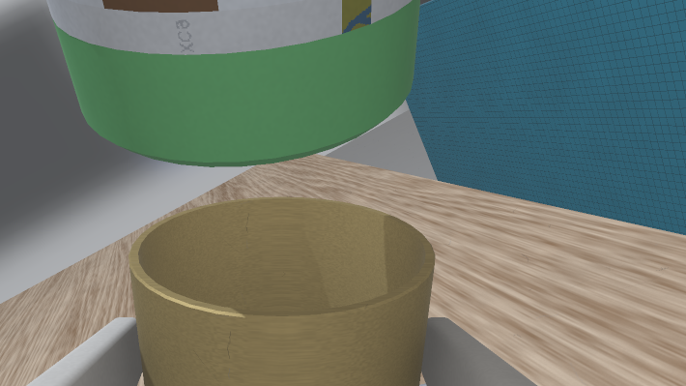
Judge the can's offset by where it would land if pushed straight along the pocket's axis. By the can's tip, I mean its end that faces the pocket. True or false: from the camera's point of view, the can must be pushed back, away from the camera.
True
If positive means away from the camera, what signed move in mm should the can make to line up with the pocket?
+6 mm
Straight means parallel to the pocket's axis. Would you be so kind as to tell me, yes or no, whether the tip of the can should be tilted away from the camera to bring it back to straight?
No
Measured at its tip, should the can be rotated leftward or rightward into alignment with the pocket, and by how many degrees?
Leftward, 4°
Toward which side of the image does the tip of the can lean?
Right
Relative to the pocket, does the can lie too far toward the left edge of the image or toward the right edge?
It lies too far toward the left edge.
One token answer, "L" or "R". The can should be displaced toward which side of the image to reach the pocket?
R
